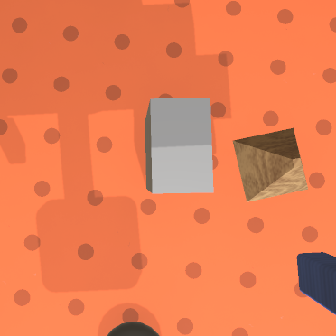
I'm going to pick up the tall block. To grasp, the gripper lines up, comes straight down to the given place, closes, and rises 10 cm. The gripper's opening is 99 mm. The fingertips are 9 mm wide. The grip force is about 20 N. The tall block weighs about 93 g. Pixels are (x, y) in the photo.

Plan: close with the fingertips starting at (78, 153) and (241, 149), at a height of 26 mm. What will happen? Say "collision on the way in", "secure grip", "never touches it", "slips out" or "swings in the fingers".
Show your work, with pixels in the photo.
Way in: clear.
The fingers overlap it by 51 mm from their tips.
Width at the pads: 29 mm
Once gripped, the pads press on it head-on.
Weight: about 93 g
Center of mass: (173, 150), 1 mm horizontally from the middle of where it's gripped
The pads can hold that.
Answer: secure grip
